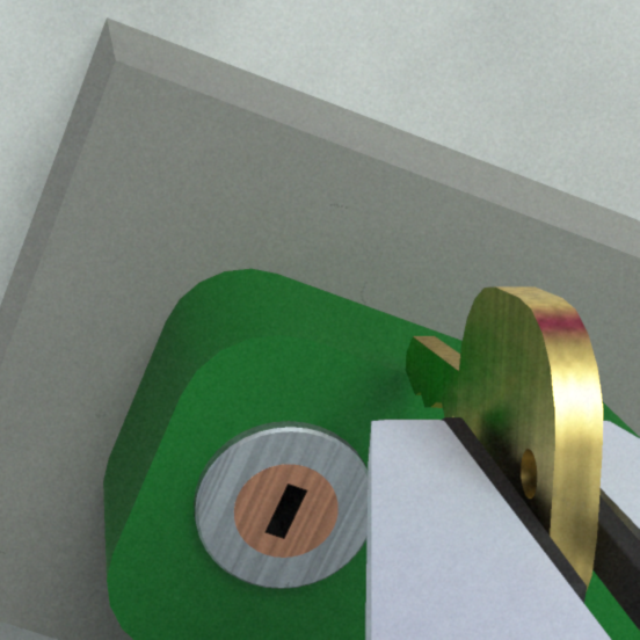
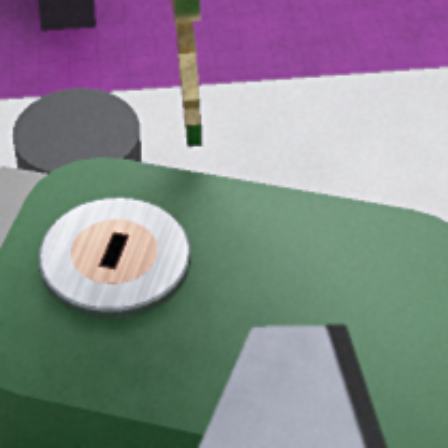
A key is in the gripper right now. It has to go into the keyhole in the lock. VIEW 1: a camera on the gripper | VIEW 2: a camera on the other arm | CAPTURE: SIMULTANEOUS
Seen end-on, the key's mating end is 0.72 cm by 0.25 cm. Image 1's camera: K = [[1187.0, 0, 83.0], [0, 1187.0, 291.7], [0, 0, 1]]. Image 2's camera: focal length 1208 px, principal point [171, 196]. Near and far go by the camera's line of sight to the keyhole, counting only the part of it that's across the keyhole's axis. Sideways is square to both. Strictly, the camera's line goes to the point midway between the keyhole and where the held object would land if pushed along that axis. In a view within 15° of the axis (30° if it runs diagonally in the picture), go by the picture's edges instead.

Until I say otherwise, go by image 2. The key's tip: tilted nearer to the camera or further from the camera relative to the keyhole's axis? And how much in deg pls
nearer, 10°
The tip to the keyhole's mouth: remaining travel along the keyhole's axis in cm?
0.14 cm
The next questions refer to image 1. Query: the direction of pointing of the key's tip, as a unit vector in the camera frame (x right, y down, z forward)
[0.04, -0.14, 0.99]
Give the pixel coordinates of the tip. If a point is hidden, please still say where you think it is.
[416, 361]
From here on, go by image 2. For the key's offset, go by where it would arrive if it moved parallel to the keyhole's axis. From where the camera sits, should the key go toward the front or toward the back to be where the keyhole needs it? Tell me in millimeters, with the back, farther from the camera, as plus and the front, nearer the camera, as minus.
-21.5 mm
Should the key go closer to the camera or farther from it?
Closer
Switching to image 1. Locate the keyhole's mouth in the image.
[286, 511]
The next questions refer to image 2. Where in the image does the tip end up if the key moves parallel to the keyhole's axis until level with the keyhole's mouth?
[194, 149]
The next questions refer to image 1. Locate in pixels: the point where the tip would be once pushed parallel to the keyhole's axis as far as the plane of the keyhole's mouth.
[413, 357]
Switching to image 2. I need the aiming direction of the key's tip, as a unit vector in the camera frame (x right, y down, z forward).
[0.08, 0.81, 0.57]
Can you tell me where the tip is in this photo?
[194, 143]
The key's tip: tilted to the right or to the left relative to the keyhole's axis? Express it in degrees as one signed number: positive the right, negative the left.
+3
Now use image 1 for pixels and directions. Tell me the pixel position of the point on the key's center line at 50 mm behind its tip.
[566, 486]
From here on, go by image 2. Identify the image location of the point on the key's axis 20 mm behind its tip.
[185, 33]
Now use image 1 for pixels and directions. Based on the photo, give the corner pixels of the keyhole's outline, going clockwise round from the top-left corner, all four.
[287, 483], [308, 490], [284, 539], [264, 532]
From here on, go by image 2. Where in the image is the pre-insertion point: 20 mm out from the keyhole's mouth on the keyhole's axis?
[106, 153]
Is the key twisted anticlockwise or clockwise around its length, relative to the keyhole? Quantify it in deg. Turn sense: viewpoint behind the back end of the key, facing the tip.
anticlockwise, 20°
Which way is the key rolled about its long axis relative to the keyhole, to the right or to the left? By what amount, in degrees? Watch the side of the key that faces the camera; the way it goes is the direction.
right, 20°
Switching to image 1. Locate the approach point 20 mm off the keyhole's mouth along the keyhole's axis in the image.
[315, 599]
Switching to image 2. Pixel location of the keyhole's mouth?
[114, 250]
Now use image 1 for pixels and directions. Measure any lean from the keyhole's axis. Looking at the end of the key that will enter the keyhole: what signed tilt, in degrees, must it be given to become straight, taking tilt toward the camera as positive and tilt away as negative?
10°
